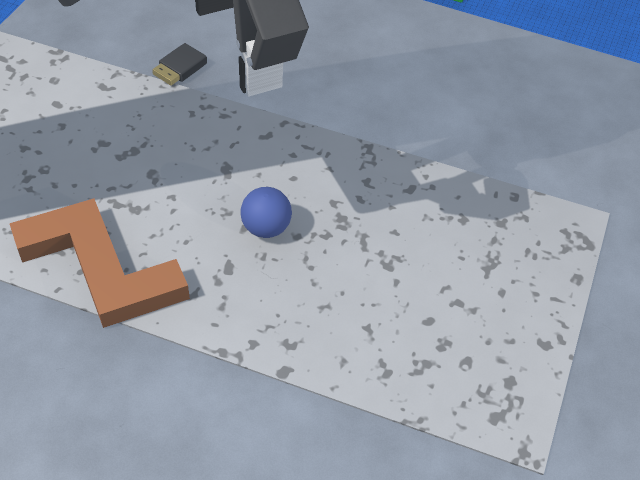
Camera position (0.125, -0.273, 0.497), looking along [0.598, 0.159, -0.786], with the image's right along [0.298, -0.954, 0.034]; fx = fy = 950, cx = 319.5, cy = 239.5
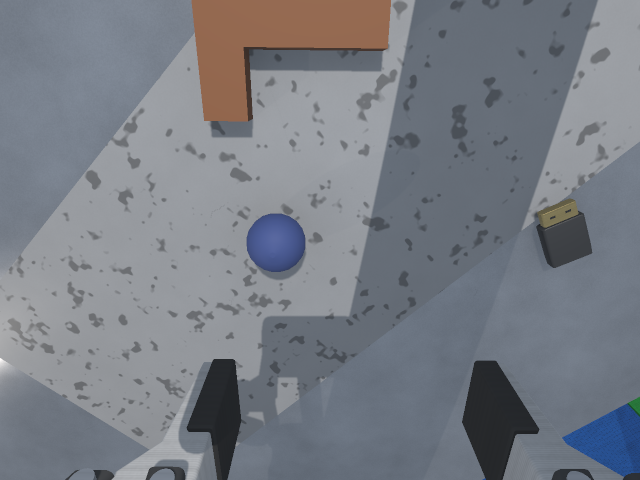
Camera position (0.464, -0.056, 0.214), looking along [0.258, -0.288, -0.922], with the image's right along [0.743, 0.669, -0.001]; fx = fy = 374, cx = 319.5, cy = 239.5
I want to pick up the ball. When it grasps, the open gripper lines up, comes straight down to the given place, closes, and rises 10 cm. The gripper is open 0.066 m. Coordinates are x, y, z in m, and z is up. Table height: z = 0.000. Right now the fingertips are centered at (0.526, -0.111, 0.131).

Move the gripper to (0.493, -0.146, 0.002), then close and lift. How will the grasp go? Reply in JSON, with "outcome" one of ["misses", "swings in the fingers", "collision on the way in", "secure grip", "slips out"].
{"outcome": "secure grip"}
